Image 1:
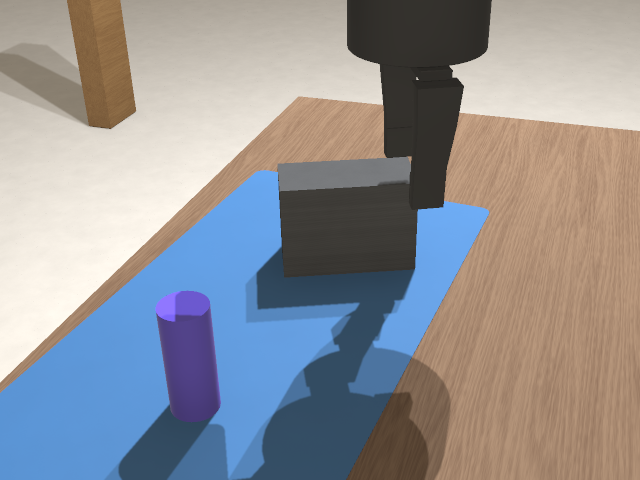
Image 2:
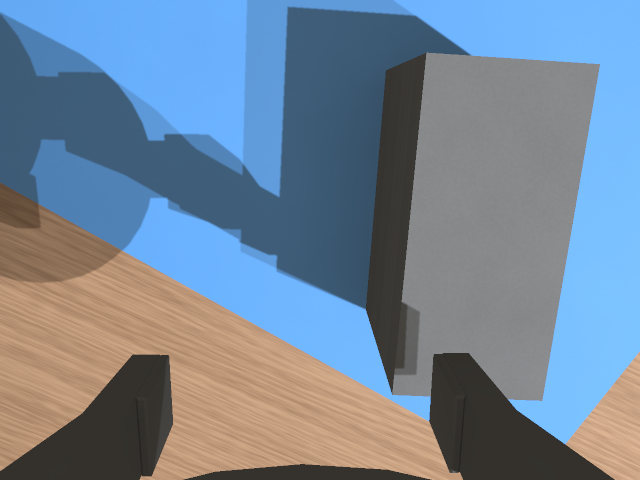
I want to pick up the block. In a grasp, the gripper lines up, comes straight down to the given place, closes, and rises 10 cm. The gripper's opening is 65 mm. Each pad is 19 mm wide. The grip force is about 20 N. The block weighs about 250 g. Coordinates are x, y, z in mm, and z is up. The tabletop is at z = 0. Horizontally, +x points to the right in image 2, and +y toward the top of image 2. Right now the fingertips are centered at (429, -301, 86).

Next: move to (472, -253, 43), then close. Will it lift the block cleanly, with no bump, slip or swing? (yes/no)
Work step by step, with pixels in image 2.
Open fingertips: (337, 174) and (546, 176)
Their height above the table: 43 mm
Way in: clear.
The fingers overlap it by 26 mm from their tips.
Width at the pads: 44 mm
Once gripped, the pads press on it head-on.
Weight: about 250 g
Center of mass: (454, 216), 14 mm horizontally from the middle of where it's gripped
The pads can hold that.
Answer: yes
